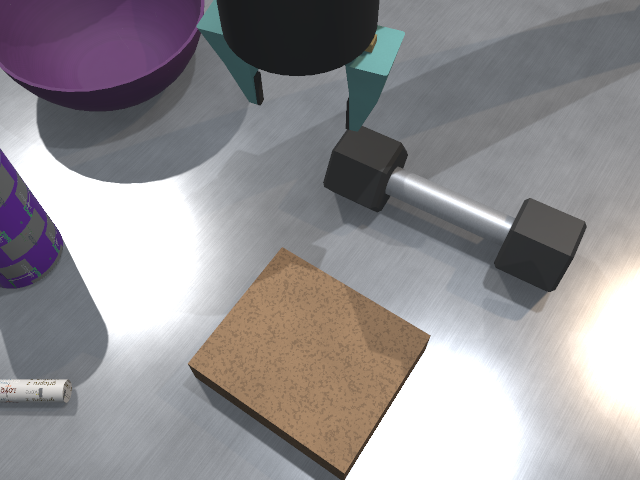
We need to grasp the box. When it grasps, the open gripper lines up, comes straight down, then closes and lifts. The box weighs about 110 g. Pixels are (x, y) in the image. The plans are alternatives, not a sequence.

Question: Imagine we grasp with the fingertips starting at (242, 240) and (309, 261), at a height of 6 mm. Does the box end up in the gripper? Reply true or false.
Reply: false

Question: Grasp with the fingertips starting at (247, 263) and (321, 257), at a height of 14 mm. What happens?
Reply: It slips out as the fingers close.
